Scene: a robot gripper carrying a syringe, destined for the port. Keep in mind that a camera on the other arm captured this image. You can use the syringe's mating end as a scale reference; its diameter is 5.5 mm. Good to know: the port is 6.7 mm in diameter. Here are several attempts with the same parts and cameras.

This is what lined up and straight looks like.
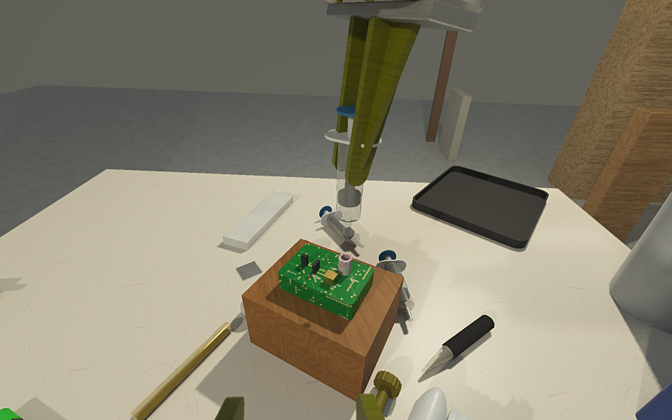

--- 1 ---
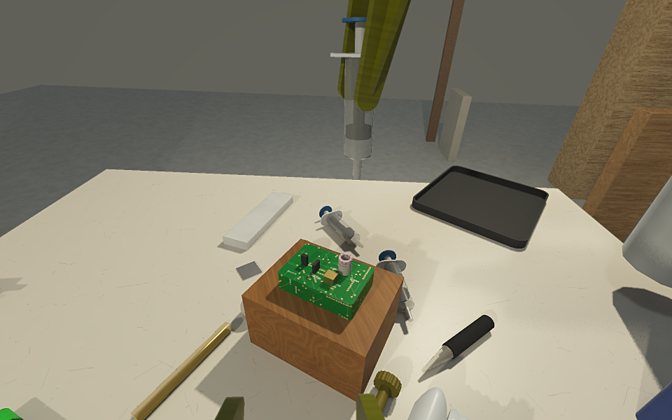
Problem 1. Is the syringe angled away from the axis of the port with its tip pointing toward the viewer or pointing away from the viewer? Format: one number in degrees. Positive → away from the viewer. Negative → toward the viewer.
-4

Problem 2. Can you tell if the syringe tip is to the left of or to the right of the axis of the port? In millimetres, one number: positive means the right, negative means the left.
3.9

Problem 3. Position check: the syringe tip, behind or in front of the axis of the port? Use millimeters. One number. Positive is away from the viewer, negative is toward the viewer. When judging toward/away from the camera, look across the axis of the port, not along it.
1.5
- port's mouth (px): [345, 257]

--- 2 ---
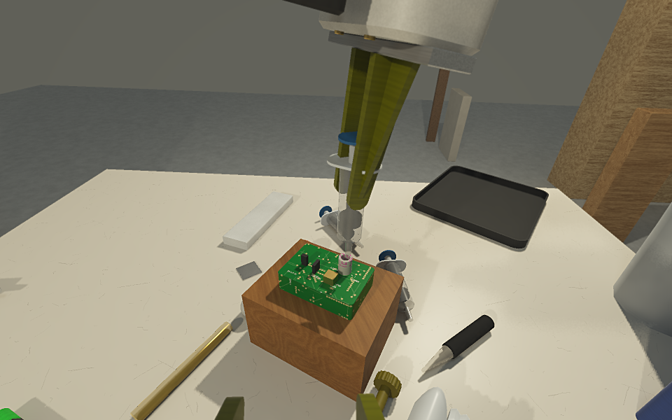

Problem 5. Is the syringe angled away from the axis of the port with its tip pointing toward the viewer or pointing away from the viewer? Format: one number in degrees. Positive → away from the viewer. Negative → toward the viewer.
0

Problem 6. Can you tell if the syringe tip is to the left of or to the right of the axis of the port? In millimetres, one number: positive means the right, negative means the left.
1.6

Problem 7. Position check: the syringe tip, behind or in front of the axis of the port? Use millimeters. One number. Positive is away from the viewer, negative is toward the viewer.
-4.2
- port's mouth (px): [345, 257]

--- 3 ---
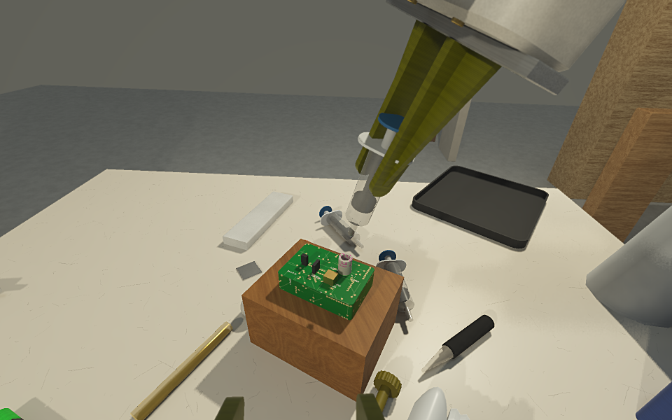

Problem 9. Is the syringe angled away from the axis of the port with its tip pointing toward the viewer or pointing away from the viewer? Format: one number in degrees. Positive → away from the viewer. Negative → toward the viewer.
7

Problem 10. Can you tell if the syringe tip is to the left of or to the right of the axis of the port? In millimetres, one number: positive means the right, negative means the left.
2.4

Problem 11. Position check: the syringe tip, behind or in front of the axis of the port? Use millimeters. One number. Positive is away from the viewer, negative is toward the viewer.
-0.1
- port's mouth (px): [345, 257]

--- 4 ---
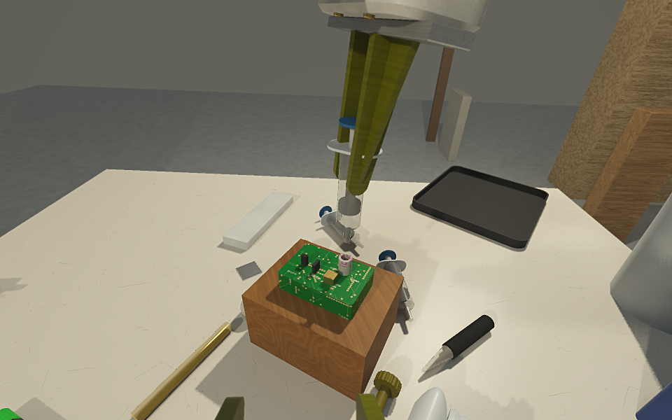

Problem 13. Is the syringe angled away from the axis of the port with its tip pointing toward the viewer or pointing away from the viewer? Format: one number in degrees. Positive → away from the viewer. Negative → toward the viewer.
0

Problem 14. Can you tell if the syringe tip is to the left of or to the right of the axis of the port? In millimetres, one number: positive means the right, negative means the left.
-0.1

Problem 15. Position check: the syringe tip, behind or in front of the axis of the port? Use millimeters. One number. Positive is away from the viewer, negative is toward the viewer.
-0.2
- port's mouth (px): [345, 257]

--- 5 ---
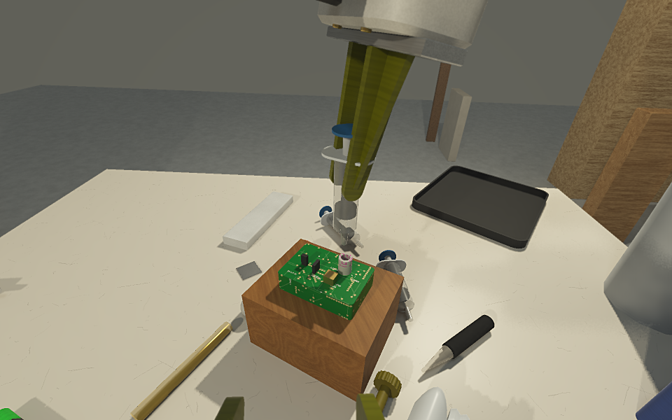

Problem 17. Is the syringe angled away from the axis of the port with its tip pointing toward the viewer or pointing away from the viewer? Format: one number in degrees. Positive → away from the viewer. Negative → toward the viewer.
2

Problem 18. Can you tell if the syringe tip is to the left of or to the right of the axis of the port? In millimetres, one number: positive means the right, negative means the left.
-1.7

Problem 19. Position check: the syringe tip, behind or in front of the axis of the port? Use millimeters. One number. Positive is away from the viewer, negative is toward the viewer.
3.6
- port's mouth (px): [345, 257]

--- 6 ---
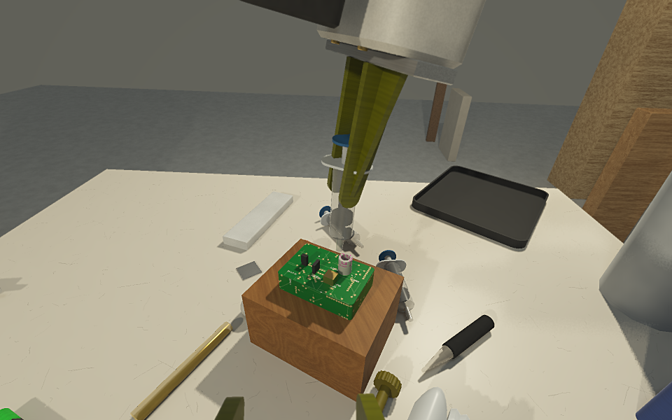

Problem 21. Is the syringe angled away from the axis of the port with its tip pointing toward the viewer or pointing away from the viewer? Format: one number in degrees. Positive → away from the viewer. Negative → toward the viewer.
-1

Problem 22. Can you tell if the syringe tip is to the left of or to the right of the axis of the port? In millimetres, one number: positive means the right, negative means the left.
-4.8

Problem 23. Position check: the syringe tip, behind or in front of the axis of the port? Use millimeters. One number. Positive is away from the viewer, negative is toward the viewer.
5.0
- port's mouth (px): [345, 257]

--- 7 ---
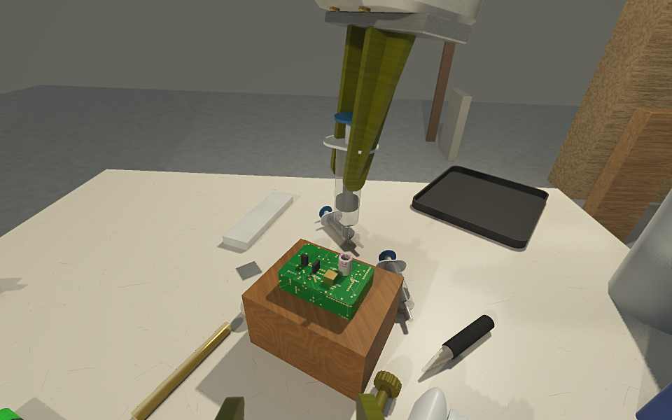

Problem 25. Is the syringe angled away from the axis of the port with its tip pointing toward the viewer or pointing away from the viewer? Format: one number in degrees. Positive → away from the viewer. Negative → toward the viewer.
0

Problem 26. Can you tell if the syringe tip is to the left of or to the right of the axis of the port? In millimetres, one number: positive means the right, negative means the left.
-1.2

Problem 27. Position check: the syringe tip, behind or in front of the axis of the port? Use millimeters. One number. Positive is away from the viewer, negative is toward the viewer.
0.3
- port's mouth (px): [345, 257]
